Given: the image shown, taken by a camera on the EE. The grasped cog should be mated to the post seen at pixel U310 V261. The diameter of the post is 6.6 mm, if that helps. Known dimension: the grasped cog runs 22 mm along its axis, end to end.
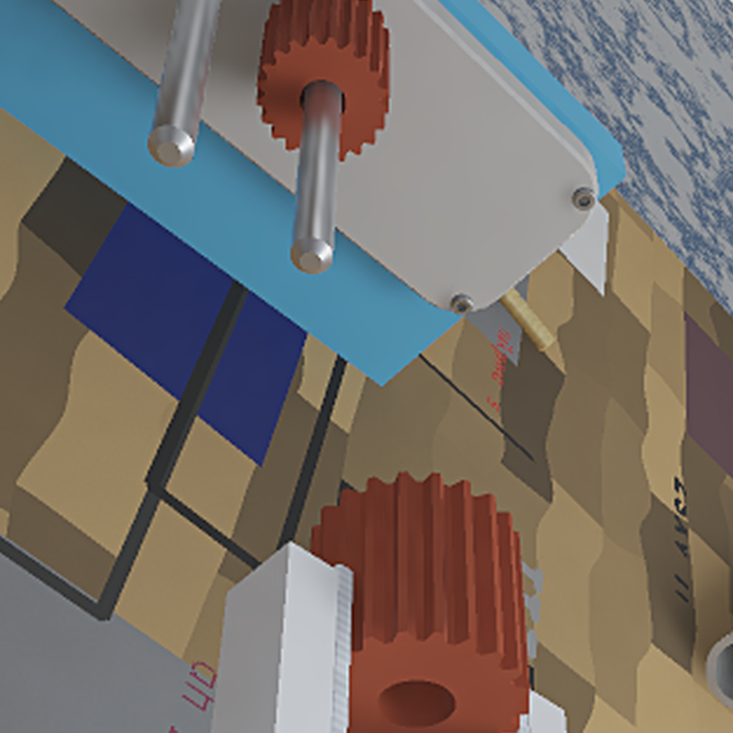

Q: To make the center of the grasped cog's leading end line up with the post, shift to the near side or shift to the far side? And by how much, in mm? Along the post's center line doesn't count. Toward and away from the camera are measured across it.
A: far side, 18 mm

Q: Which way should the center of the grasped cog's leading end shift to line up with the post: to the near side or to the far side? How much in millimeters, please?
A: far side, 18 mm

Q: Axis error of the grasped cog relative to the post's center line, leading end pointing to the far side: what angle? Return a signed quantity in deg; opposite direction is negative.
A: -1.0

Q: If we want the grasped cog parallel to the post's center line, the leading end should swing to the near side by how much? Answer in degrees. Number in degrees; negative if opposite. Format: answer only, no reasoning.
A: -1.0
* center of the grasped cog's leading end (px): (415, 547)
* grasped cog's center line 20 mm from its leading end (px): (416, 691)
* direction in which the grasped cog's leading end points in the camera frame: [-0.04, -0.80, 0.60]
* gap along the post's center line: 78 mm
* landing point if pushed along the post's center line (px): (414, 160)
